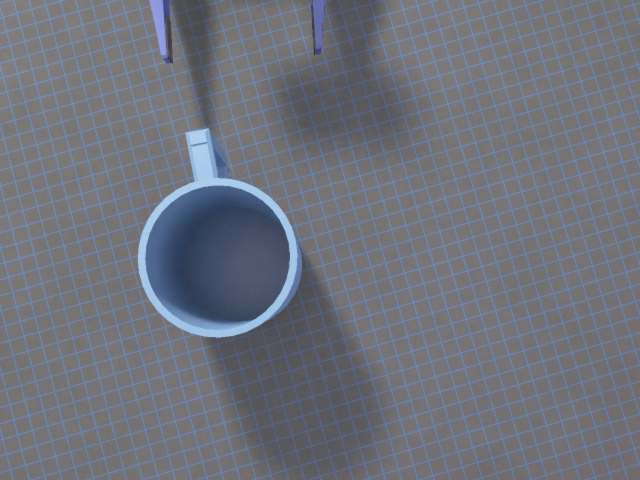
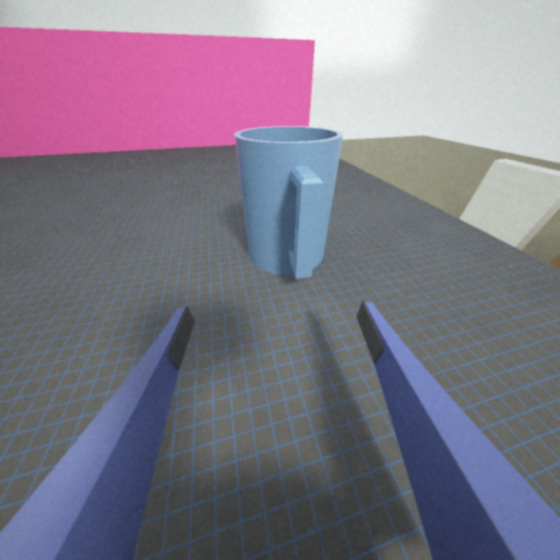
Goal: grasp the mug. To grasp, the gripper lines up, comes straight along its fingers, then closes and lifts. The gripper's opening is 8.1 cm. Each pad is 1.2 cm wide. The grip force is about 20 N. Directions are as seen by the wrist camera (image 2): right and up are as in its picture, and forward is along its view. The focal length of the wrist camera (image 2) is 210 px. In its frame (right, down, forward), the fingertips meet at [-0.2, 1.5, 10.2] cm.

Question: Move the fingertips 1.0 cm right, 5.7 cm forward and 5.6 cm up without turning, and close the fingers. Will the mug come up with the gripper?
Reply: Yes
